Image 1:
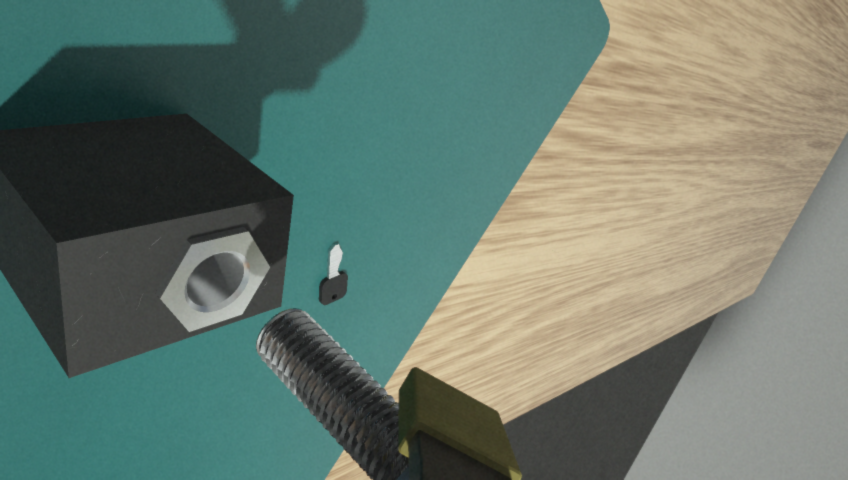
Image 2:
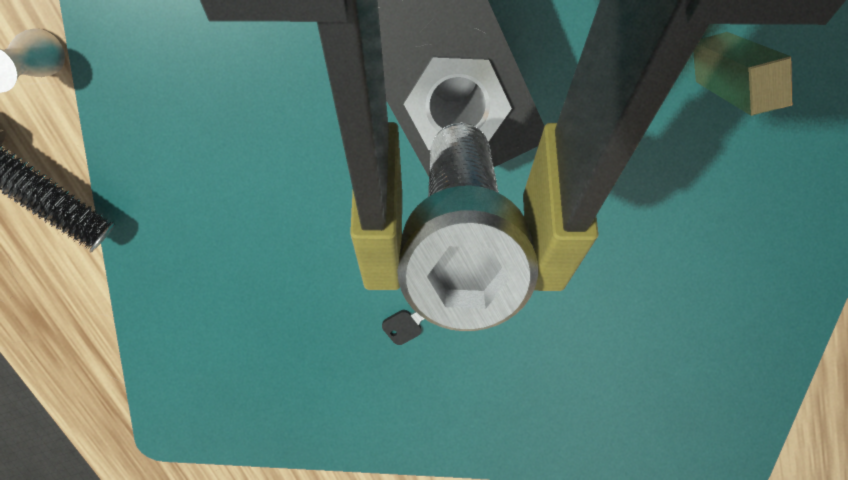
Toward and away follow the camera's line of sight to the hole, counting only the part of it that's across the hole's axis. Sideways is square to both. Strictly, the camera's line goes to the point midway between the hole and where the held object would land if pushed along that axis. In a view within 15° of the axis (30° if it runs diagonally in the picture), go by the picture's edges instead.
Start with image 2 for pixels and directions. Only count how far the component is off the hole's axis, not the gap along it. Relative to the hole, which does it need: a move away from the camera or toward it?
toward
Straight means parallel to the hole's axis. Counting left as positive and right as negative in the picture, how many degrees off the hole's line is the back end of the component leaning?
2°
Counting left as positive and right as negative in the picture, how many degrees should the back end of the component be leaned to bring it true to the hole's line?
-2°
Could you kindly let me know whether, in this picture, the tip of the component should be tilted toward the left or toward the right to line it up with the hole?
The tip should be tilted toward the left.
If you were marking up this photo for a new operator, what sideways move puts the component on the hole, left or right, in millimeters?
Right, 2 mm
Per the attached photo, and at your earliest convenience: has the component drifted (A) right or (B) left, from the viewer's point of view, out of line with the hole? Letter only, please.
B
